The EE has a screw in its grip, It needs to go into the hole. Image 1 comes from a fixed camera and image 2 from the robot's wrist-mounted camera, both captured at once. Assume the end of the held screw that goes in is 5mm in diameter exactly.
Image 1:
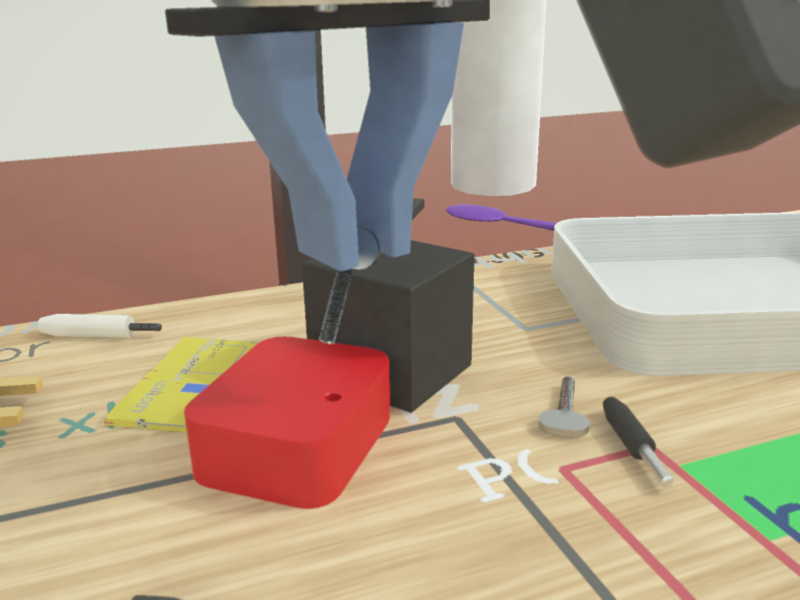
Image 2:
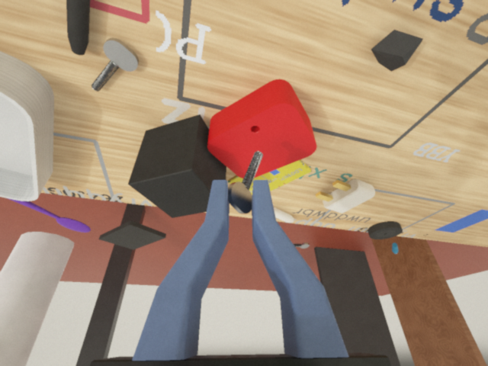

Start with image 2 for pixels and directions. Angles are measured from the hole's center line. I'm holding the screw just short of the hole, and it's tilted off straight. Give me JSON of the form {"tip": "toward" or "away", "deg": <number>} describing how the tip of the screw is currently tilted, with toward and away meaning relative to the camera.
{"tip": "away", "deg": 2.5}

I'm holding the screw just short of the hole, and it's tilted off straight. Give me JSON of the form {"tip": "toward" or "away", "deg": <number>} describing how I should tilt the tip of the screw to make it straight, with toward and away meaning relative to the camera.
{"tip": "toward", "deg": 2.5}
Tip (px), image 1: (326, 341)
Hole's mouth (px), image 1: (333, 396)
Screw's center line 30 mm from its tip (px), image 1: (351, 245)
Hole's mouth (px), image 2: (255, 129)
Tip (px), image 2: (258, 154)
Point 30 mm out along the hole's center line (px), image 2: (257, 168)
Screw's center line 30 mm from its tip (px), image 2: (240, 198)
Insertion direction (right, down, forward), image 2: [-0.01, -0.82, 0.58]
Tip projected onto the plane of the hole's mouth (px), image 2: (257, 129)
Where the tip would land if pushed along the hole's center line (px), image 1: (329, 398)
